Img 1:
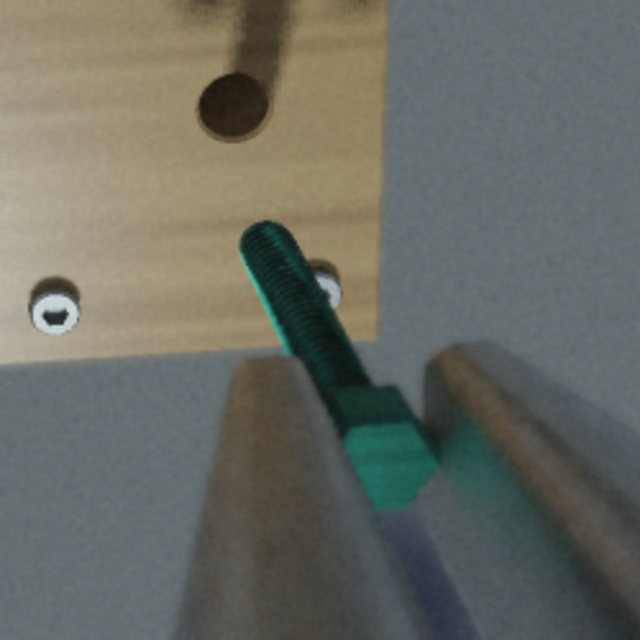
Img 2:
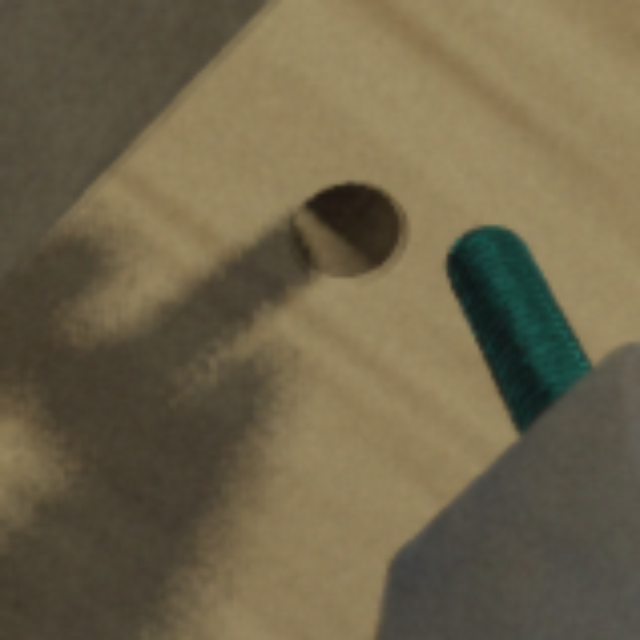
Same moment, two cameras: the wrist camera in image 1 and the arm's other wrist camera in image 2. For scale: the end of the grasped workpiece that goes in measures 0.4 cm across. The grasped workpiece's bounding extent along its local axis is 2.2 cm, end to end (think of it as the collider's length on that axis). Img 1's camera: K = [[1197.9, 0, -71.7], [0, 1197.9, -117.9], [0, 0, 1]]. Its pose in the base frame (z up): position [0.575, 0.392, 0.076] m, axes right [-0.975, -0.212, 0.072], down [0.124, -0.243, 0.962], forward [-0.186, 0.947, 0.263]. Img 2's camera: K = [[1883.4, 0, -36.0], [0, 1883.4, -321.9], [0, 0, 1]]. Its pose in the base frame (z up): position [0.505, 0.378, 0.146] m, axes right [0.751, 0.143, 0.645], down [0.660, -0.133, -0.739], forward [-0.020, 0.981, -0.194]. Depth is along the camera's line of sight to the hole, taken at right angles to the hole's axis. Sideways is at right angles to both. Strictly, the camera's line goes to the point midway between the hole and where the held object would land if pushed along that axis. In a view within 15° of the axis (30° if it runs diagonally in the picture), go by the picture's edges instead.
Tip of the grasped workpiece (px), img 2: (486, 261)
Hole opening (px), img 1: (234, 107)
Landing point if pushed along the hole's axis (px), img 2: (434, 155)

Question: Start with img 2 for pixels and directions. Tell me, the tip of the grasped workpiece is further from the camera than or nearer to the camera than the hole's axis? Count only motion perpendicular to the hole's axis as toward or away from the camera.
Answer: Nearer
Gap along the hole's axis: 9.4 mm
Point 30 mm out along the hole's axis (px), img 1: (378, 359)
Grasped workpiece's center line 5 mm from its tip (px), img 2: (519, 327)
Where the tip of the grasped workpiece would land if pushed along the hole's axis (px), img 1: (232, 177)
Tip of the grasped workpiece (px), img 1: (265, 243)
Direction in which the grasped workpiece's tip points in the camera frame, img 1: [-0.01, -0.26, 0.96]
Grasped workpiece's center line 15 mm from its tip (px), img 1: (337, 385)
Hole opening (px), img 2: (348, 235)

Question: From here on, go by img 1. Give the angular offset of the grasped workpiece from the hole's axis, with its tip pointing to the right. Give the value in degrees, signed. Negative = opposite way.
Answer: 0
